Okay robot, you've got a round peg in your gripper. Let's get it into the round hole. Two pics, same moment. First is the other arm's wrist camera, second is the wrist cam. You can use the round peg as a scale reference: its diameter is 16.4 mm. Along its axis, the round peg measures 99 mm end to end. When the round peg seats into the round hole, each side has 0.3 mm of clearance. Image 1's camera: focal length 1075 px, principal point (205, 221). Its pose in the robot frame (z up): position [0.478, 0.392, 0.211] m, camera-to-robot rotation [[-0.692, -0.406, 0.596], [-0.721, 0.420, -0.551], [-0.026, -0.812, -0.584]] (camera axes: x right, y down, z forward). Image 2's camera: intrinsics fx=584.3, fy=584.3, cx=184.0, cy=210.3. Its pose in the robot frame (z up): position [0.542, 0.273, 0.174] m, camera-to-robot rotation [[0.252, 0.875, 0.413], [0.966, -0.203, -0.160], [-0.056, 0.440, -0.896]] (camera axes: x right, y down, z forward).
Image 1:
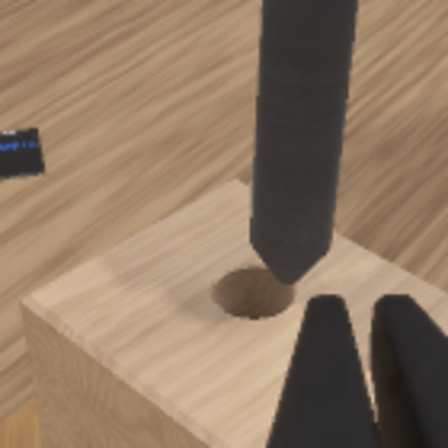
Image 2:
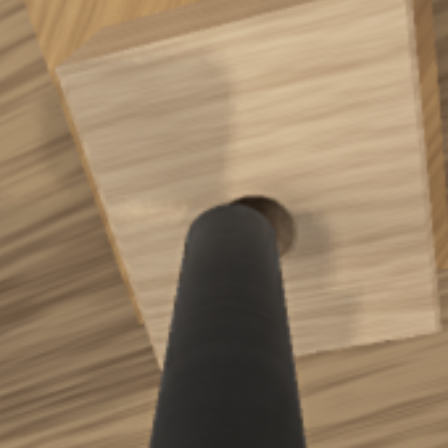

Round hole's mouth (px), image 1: (253, 290)
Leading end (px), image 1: (287, 277)
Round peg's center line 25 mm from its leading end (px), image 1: (295, 176)
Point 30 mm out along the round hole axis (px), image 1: (253, 170)
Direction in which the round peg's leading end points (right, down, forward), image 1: [-0.02, 0.80, 0.60]
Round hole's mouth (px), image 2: (253, 234)
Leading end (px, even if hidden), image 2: (231, 222)
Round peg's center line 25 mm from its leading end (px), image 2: (230, 290)
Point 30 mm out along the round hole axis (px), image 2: (262, 323)
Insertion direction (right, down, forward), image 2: [0.06, -0.44, 0.90]
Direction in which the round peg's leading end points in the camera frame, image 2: [0.08, -0.40, 0.91]
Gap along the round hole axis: 0.0053 m
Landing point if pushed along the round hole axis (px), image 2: (231, 210)
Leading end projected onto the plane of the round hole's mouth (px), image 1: (286, 297)
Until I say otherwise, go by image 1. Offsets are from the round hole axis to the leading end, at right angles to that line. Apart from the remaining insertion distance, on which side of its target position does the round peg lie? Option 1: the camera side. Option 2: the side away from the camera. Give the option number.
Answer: 1
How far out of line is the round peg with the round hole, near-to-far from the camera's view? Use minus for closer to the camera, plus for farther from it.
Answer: -2.0 mm
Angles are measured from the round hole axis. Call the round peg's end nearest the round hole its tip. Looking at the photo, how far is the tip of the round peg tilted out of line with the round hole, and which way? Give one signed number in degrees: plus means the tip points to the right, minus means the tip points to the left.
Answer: -3°
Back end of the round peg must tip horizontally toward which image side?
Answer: Left
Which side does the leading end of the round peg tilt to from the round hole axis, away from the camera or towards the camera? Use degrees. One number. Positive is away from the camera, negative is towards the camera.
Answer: 1
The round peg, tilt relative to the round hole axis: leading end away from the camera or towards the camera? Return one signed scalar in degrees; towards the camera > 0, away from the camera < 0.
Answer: -1
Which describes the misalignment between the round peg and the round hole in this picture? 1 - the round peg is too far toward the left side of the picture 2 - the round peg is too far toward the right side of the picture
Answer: 2
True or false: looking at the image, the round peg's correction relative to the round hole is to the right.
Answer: False
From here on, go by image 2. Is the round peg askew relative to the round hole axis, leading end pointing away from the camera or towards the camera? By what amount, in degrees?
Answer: 3° away
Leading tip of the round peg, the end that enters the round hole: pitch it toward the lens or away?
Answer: Toward the lens
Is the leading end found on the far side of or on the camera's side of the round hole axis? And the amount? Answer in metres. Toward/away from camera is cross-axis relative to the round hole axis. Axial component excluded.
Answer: 0.0059 m to the camera's side
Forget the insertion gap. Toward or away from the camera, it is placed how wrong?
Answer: Too much toward the camera
